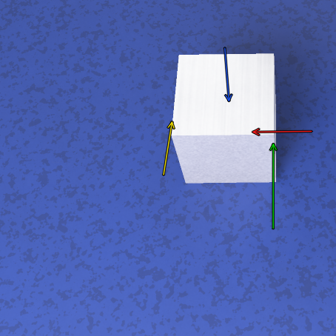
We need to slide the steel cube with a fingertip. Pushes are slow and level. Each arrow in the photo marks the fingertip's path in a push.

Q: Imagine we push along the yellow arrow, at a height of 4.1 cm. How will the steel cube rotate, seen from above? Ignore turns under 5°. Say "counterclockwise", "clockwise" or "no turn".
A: clockwise
